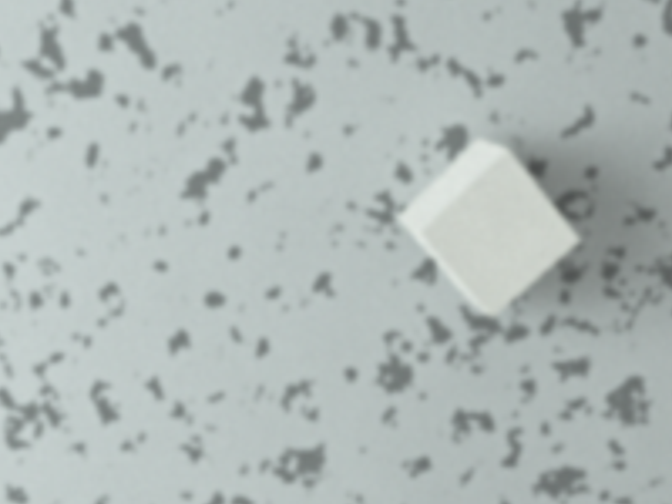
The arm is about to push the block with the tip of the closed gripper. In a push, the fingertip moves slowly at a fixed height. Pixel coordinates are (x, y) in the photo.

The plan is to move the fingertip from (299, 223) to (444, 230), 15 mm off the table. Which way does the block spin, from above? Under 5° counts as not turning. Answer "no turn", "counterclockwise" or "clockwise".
no turn
